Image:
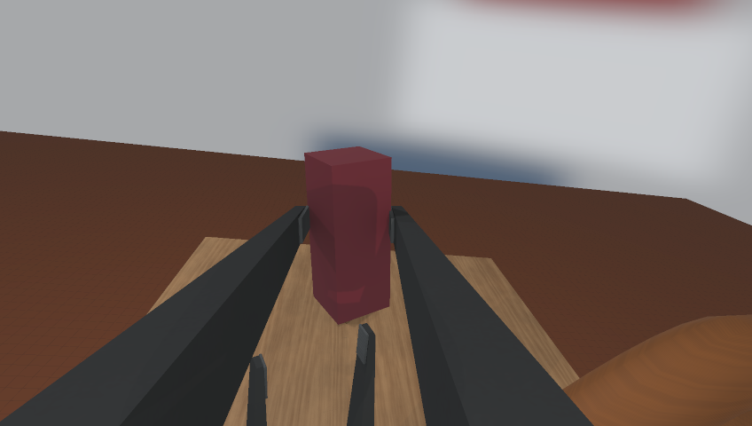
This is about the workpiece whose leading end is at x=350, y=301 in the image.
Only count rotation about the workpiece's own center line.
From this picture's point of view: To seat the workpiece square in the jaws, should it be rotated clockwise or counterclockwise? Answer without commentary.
Clockwise

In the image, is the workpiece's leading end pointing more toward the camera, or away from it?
Away

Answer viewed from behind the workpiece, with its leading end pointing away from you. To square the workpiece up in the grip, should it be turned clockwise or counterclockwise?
Clockwise
